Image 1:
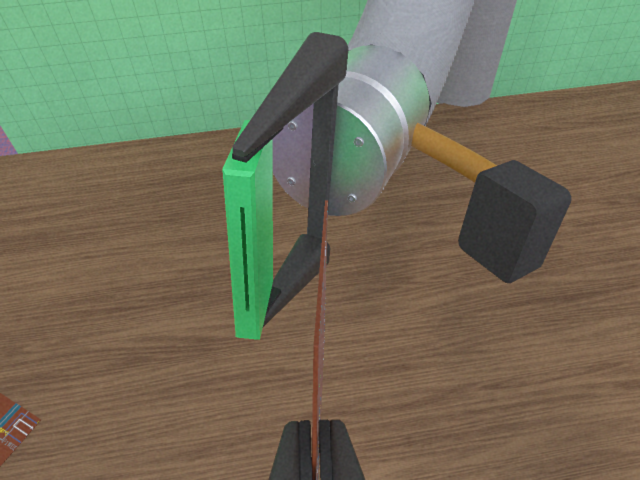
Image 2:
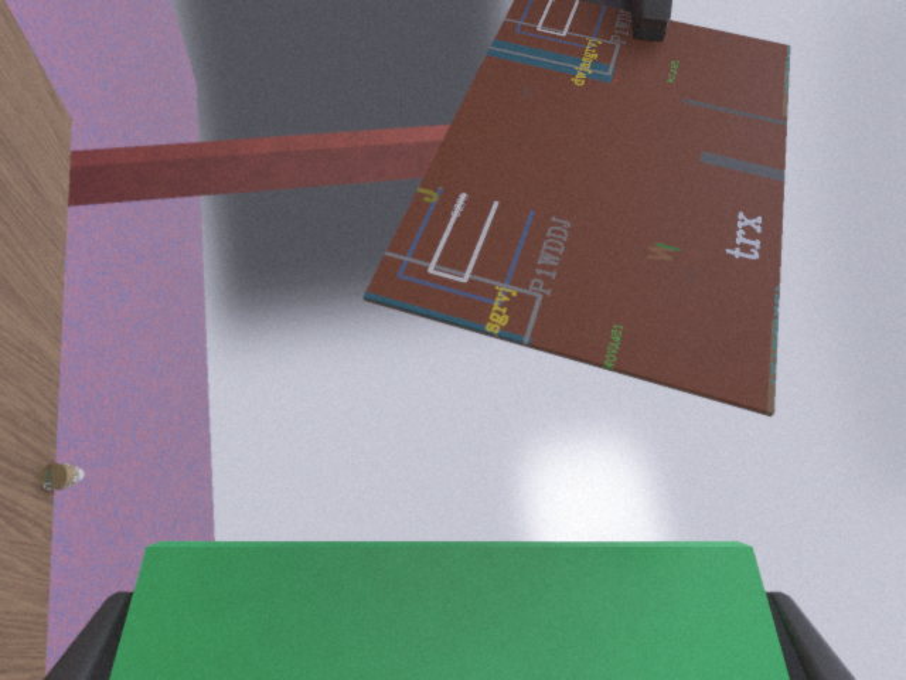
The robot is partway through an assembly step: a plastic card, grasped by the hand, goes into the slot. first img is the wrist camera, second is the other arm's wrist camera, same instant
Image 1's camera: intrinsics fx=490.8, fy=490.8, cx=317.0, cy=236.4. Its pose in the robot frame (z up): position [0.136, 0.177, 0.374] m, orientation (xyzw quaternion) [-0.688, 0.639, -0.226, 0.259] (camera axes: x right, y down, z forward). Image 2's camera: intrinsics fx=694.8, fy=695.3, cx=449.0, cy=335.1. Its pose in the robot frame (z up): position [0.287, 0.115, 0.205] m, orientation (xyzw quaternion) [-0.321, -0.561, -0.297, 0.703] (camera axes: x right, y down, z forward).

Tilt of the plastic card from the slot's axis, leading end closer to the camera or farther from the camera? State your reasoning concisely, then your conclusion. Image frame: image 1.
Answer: If it were straight, the plastic card would be seen about 43° from end-on
It's seen about 25° from end-on
Its back end leans 43 - 25 = 18° closer to the camera, so its leading end points farther from the camera
Answer: farther
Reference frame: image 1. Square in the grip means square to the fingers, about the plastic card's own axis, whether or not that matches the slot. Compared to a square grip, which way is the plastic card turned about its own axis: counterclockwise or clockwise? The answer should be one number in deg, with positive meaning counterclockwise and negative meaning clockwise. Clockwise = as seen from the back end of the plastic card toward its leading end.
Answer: -2
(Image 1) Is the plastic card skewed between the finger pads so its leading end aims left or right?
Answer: right
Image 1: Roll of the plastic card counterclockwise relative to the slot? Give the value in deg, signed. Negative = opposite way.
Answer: 3
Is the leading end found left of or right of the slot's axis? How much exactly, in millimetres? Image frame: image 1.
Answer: right, 29.7 mm
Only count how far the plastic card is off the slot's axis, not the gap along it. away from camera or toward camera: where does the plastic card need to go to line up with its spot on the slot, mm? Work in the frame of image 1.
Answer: away from camera, 15.9 mm
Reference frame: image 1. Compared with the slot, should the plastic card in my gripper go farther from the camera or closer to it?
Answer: It should go farther from the camera.
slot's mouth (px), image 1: (245, 264)
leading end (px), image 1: (324, 273)
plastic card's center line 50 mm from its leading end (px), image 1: (320, 356)
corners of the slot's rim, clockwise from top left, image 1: (240, 208), (244, 209), (249, 310), (245, 310)
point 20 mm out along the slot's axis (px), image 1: (234, 300)
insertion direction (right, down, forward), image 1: [0.08, -0.62, 0.78]
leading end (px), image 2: (559, 355)
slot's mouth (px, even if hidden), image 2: (465, 549)
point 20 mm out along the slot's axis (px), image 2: (464, 434)
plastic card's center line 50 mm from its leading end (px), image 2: (622, 124)
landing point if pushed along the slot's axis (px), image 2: (570, 447)
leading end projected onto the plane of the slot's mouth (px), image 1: (327, 249)
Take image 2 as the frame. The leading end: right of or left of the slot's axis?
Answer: right
